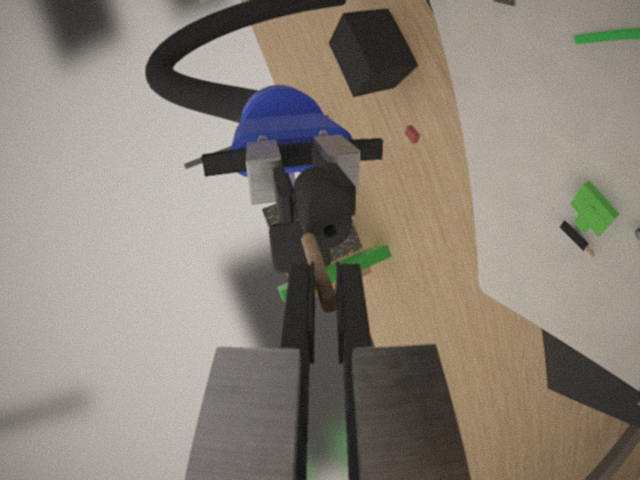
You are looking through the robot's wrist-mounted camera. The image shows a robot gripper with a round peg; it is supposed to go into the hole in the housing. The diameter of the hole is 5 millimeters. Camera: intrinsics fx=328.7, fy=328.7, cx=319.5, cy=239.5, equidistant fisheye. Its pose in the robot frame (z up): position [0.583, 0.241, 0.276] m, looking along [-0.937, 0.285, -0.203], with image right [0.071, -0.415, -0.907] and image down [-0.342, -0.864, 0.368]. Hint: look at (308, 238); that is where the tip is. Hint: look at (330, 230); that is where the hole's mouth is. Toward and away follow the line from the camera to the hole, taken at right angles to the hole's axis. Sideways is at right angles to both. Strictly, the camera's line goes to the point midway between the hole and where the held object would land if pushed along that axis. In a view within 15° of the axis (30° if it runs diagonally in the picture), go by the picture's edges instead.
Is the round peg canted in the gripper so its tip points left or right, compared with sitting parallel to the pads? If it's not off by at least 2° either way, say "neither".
left

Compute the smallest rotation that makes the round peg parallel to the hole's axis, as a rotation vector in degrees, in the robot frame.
[4, 3, 1]

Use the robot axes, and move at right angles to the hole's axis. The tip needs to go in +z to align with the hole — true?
no

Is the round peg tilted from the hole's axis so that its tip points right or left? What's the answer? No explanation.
right

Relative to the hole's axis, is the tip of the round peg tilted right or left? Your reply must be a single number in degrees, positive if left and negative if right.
-5
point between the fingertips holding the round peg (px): (325, 279)
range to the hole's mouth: 11.0 cm
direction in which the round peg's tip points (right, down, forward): [-0.20, -0.53, 0.82]
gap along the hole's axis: 1.9 mm
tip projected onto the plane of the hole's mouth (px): (306, 236)
